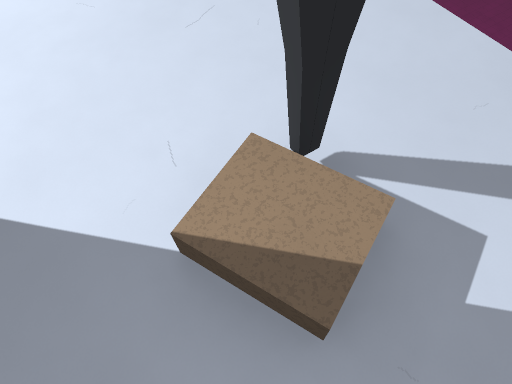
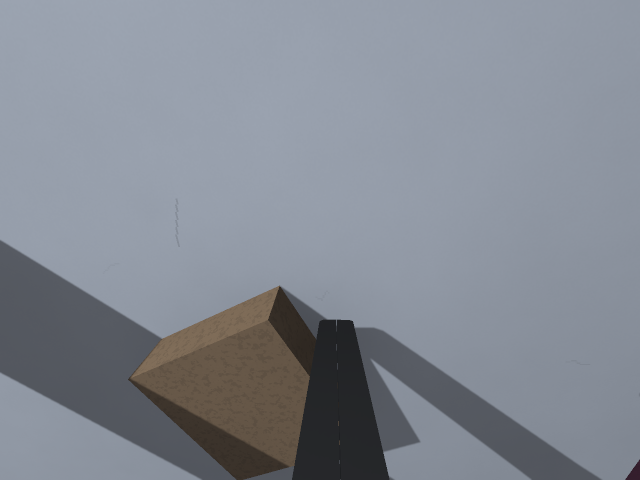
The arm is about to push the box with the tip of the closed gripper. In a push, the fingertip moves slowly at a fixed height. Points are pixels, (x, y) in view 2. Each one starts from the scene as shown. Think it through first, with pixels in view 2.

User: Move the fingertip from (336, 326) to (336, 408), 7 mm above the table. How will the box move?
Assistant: Center of mass: (257, 390)
Looking along the push, its line passes 35 mm left of the center of mass.
Pushing on the left turns it clockwise.
Answer: It slides, and turns clockwise by about 15° (seen from above).

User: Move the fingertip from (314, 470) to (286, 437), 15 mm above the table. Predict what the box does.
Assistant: Center of mass: (257, 390)
Looking along the push, its line passes 1 mm left of the center of mass.
That leaves almost no lever to turn it.
Answer: It slides along with almost no turn.

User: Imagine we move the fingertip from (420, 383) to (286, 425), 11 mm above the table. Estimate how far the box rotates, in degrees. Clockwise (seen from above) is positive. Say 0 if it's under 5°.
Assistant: Center of mass: (257, 390)
Looking along the push, its line passes 24 mm left of the center of mass.
Pushing on the left turns it clockwise.
Answer: 33

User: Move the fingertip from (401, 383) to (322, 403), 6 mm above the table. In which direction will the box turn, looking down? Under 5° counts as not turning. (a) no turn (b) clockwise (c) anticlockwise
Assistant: Center of mass: (257, 390)
Looking along the push, its line passes 23 mm left of the center of mass.
Pushing on the left turns it clockwise.
Answer: b

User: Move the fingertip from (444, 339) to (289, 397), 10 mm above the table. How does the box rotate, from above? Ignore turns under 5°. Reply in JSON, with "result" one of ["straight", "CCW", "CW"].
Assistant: Center of mass: (257, 390)
Looking along the push, its line passes 11 mm left of the center of mass.
Pushing on the left turns it clockwise.
Answer: {"result": "CW"}
